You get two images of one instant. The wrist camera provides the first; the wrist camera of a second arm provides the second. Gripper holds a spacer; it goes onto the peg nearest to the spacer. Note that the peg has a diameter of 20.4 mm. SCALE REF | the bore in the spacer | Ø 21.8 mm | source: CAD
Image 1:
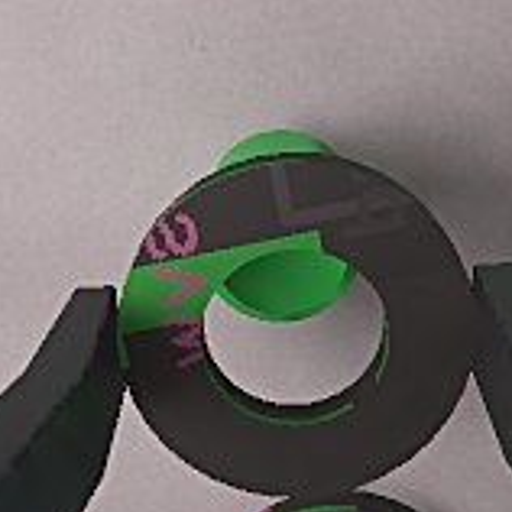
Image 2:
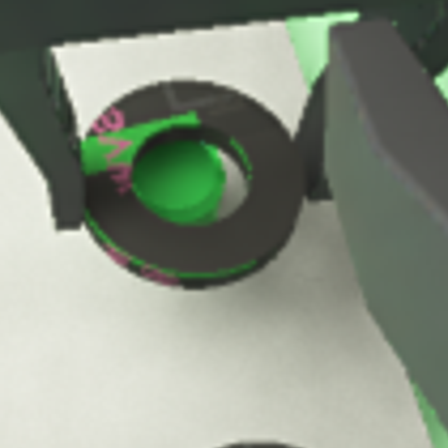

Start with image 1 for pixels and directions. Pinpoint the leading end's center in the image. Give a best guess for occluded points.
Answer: (293, 322)

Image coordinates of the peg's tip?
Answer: (280, 254)

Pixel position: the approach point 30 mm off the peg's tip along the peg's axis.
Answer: (282, 366)

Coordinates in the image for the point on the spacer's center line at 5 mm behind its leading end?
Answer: (294, 336)

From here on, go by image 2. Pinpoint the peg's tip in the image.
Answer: (172, 169)

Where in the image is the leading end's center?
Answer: (187, 190)

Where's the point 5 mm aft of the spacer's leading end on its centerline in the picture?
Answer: (189, 176)

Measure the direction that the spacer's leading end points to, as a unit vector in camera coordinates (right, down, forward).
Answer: [0.04, 0.54, 0.84]

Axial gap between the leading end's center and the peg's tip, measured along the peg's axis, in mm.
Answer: 5.1 mm

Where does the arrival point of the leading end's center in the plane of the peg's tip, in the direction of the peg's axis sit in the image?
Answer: (185, 201)

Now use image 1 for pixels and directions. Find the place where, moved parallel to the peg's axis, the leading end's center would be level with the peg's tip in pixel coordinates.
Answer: (292, 305)

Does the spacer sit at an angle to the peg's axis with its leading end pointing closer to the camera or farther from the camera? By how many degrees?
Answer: 5.5° farther

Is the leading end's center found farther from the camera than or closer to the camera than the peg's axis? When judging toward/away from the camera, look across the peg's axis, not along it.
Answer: Farther

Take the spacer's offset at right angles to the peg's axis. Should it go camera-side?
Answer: Yes.
